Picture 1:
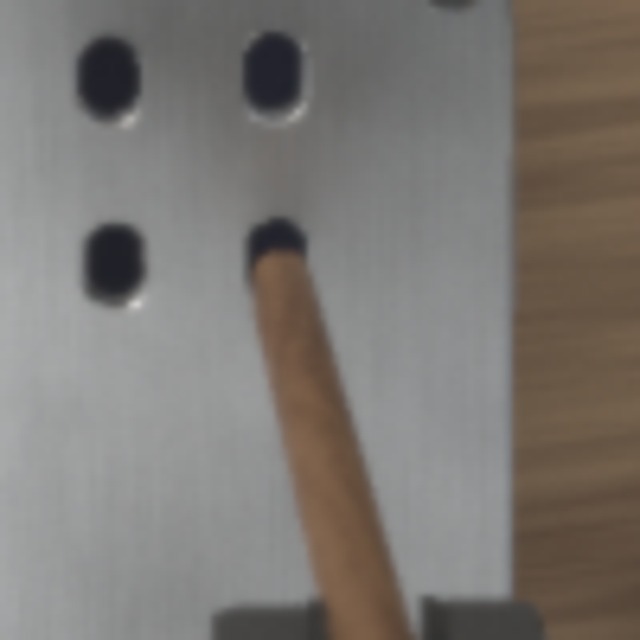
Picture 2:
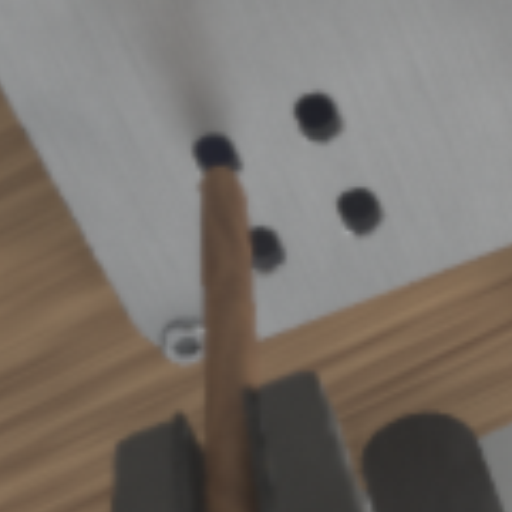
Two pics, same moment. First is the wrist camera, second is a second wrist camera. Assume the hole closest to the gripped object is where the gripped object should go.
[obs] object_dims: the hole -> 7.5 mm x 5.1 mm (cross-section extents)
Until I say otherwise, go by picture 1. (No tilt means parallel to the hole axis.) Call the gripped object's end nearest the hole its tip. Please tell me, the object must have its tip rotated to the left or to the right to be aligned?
To the right.

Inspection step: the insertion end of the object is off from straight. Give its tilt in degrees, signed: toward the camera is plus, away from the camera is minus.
7°

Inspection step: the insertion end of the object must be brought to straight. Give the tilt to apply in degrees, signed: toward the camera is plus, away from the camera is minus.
-7°

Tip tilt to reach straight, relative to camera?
7° away from the camera.
